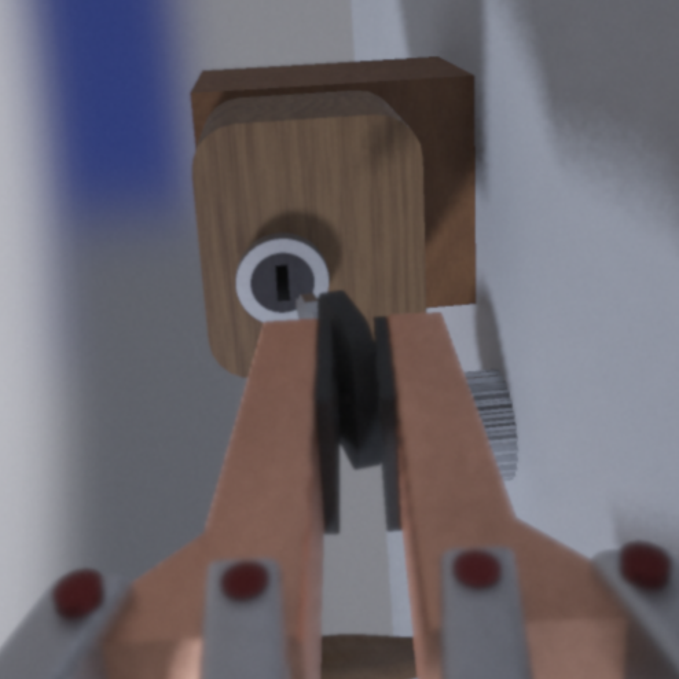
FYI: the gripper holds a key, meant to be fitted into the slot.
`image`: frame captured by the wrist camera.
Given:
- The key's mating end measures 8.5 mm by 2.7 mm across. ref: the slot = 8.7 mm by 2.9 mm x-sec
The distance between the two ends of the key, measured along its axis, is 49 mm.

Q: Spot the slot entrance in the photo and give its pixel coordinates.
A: (282, 283)

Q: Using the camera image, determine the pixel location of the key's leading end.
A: (302, 303)

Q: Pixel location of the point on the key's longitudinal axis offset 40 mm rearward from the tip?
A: (353, 385)

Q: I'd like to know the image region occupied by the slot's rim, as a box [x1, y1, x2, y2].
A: [274, 264, 290, 301]

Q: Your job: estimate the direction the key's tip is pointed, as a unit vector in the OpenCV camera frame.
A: [-0.25, -0.20, 0.95]

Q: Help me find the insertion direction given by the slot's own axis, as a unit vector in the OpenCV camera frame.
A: [-0.10, -0.26, 0.96]

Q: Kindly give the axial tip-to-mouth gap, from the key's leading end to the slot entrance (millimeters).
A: 17 mm

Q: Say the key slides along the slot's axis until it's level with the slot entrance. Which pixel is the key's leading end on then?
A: (299, 274)

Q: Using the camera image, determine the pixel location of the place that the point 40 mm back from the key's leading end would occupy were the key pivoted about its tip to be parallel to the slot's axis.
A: (315, 401)

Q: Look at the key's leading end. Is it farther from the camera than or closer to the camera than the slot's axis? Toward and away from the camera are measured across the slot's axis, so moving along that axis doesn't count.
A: Closer

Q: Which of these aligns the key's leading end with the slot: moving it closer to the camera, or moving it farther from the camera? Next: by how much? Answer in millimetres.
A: Farther, 2 mm

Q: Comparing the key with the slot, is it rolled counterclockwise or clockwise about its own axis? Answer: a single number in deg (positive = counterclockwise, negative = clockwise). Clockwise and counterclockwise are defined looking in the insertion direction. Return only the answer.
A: +0.3

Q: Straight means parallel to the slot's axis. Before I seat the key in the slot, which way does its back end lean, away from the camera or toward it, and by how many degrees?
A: Toward the camera, by 2.7 degrees.

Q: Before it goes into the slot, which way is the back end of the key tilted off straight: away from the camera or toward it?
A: The back end is tilted 2.7° toward the camera.

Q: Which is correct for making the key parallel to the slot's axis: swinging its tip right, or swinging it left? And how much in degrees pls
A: Right, 9.0 degrees

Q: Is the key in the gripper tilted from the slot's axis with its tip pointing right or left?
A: Left
